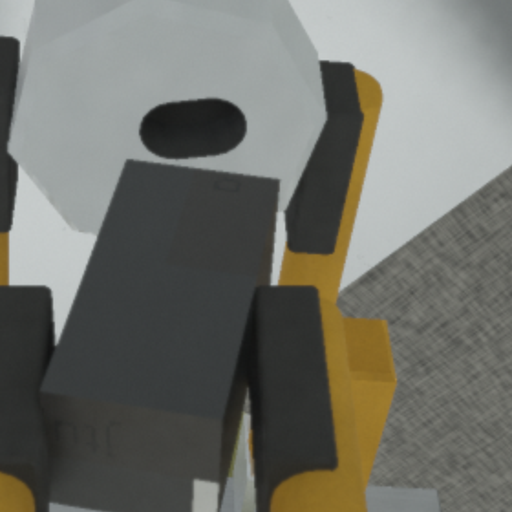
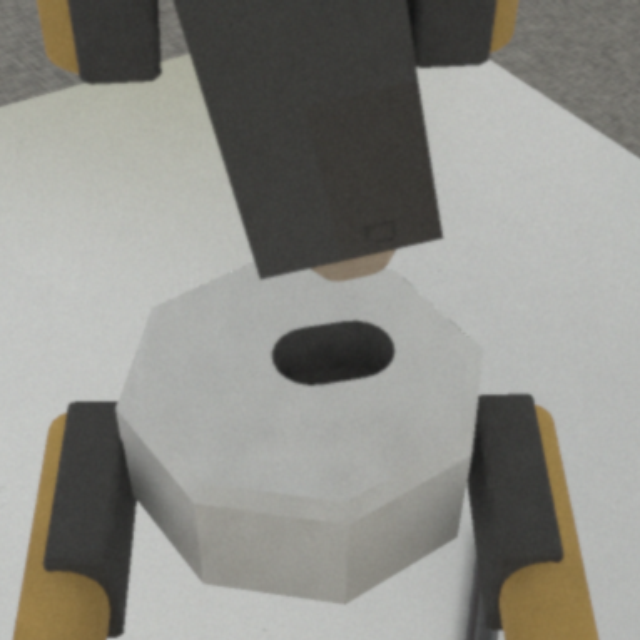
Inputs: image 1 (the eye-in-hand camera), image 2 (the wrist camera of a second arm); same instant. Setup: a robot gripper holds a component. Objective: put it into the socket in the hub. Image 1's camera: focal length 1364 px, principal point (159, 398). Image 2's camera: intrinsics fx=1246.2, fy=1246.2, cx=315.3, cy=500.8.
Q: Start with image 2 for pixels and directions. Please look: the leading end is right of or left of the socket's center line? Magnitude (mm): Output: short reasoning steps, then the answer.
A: Leading end at (354, 263), socket at (333, 352)
Gap along the axis ≈ 12.1 mm
Pushed straight in, it lands at (351, 347)
Its miss has a component of 17.6 px right
Scale that way ≈ 9.08 px/mm
Offset = 17.6 / 9.08 = 1.9 mm
So: 1.9 mm right

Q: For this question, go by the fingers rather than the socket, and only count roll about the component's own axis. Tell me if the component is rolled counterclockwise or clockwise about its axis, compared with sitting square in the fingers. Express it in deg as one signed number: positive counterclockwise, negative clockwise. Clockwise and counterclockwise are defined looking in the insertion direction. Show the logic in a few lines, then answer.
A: Across its leading end, its midline runs from (320, 271) to (389, 255)
Square in the fingers, that would run from (320, 271) to (389, 255)
So it's rolled about 0°
So: 0

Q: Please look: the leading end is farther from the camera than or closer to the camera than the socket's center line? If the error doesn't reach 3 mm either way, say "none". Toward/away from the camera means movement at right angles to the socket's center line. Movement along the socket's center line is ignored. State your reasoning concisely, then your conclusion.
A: Image 2: leading end at (354, 263), socket at (333, 352)
Image 1: leading end at (211, 188), socket at (193, 129)
Let g be the gap along the axis, d the offset away from image 2's camera, and s the offset to the right in image 2
s ≈ 1.9 mm
In image 2 it looks 9.1 mm out along the axis: 0.71 g + 0.71 d - 0.01 s = 9.1
In image 1 it looks 7.1 mm out along the axis: 0.61 g - 0.78 d + 0.15 s = 7.1
Solving: g = 12.1 mm, d = 0.7 mm
So: none

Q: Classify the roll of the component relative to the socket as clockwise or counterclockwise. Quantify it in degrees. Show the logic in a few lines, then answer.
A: Across its leading end, its midline runs from (320, 271) to (389, 255)
Matched to the socket, that would run from (321, 274) to (388, 252)
So it's rolled about 7° clockwise
So: 7° clockwise

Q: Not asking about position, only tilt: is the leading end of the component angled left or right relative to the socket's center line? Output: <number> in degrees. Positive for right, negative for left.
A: 12
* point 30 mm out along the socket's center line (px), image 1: (198, 295)
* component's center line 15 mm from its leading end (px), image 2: (326, 140)
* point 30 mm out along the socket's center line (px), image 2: (340, 118)
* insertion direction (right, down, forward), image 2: [-0.01, 0.62, 0.79]
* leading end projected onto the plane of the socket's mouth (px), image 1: (209, 126)
